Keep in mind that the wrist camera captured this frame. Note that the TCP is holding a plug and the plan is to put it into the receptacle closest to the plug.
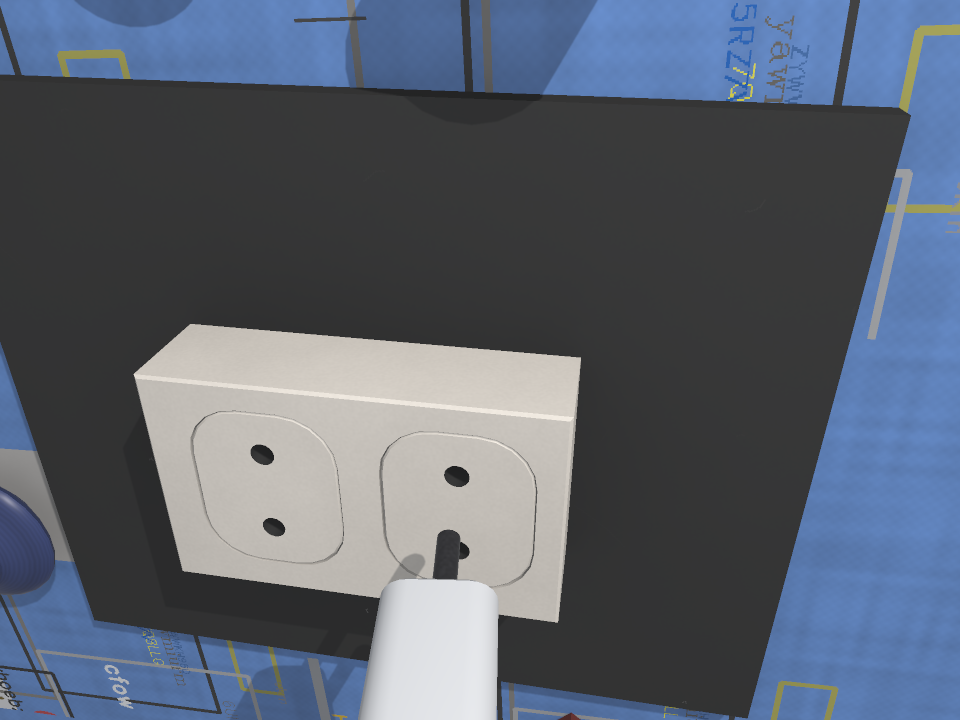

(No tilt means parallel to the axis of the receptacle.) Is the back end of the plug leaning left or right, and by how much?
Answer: Right, 8°
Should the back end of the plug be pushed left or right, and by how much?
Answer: Left, 8°
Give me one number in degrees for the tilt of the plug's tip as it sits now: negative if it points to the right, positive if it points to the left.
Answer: +8°
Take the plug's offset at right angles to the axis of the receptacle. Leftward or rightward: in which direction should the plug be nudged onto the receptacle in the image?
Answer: Leftward
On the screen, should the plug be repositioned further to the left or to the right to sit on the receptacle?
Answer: It should be repositioned further to the left.
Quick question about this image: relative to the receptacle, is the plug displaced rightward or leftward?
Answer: It's displaced rightward.
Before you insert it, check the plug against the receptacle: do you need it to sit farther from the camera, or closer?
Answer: Closer
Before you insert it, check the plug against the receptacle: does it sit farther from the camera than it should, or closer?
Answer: Farther
